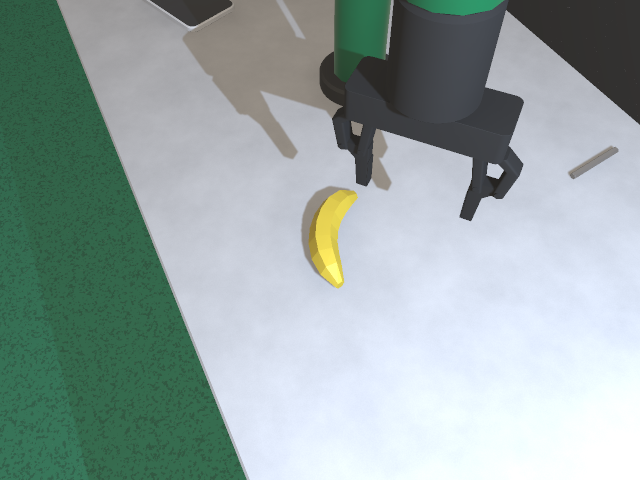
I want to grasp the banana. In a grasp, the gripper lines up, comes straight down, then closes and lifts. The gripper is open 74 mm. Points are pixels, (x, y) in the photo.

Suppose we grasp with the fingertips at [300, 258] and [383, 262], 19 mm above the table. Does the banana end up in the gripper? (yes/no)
no
